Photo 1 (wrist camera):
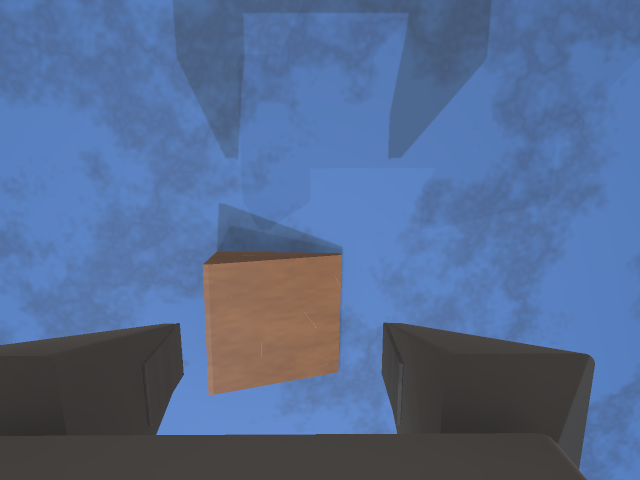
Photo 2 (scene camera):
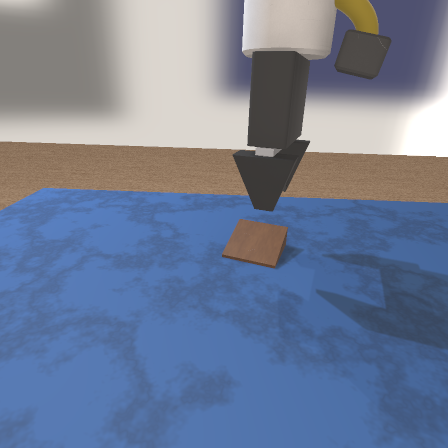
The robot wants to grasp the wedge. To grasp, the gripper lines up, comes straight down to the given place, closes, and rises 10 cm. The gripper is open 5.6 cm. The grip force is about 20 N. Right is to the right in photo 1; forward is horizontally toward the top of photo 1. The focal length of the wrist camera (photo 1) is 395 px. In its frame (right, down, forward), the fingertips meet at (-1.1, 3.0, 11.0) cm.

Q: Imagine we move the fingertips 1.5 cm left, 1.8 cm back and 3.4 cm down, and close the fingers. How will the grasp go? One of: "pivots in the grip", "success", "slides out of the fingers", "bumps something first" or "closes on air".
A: closes on air

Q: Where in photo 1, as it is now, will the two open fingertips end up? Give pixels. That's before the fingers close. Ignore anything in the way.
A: (174, 350) and (324, 349)

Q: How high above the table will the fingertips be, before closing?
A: 2.6 cm

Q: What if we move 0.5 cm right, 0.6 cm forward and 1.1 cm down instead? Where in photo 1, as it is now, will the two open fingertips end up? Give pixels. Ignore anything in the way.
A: (208, 314) and (391, 314)

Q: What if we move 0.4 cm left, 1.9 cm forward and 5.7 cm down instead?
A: (214, 242) and (351, 241)

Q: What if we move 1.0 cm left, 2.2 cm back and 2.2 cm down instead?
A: (179, 379) and (341, 378)
